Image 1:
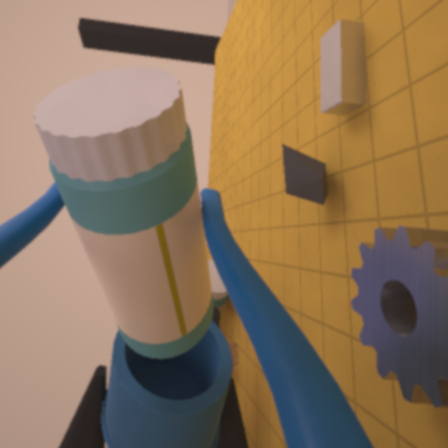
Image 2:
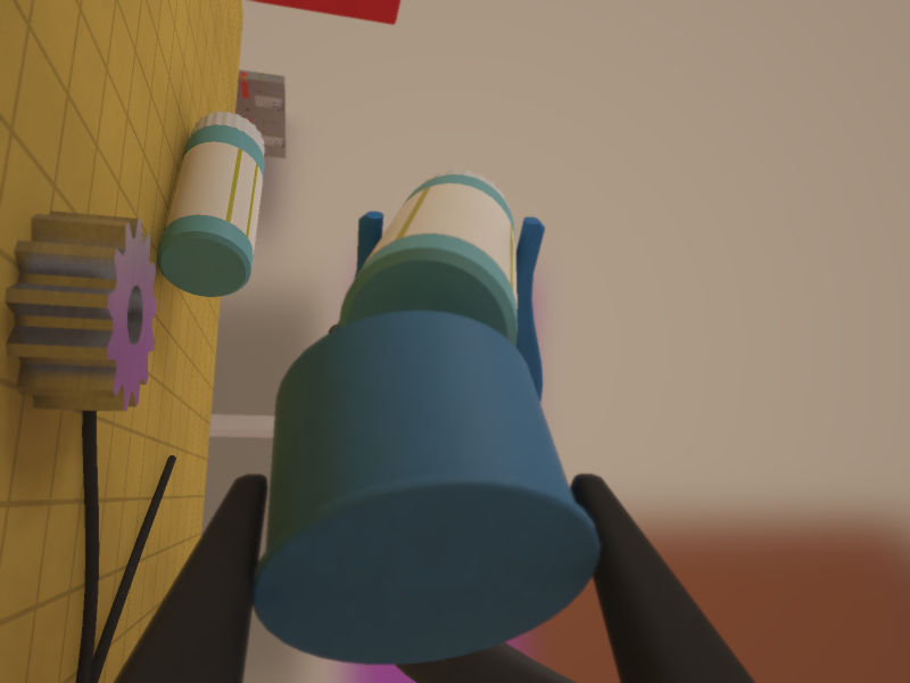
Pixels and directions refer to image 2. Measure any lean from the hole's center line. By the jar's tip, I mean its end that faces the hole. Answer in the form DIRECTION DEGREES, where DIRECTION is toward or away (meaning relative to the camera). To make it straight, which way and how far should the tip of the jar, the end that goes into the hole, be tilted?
away 18

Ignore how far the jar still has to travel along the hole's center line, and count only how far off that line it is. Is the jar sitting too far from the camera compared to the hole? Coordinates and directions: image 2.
No

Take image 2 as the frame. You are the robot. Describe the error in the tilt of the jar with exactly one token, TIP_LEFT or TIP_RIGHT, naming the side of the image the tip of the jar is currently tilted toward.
TIP_LEFT

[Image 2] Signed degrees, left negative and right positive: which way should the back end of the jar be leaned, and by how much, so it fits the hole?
-12°

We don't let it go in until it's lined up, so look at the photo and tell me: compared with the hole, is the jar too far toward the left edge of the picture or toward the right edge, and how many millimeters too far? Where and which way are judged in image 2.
Toward the right edge, 6.1 mm
